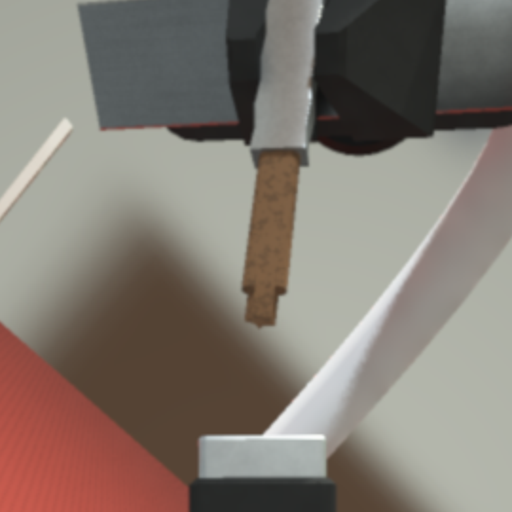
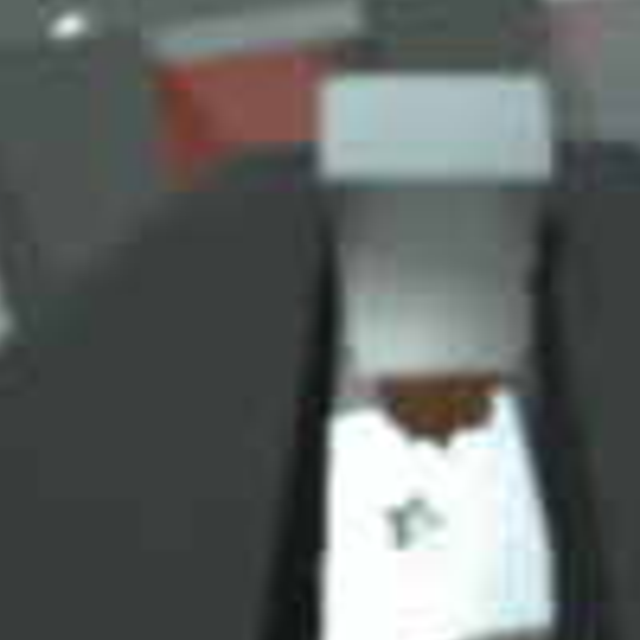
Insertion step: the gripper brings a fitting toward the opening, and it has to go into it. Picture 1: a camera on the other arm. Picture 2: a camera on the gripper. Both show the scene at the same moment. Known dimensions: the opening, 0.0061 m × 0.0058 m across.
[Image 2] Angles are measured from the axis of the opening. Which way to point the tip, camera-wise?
Toward the camera.

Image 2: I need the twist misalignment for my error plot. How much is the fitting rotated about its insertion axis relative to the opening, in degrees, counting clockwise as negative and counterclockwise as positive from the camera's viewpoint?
-12°

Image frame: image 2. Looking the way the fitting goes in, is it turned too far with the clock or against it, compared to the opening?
With it

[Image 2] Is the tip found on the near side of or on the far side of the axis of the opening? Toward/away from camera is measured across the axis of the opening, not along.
Far side

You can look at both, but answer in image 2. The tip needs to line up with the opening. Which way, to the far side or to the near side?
Near side
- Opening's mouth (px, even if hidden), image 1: (262, 446)
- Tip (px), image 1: (260, 321)
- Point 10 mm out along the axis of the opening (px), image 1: (262, 381)
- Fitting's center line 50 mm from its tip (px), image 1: (296, 16)
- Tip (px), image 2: (437, 424)
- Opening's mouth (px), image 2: (415, 525)
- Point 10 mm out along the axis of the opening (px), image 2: (427, 485)
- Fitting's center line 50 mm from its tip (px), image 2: (435, 208)
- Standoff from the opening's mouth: 0.019 m
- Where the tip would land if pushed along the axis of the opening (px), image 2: (414, 506)
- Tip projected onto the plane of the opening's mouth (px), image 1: (261, 445)
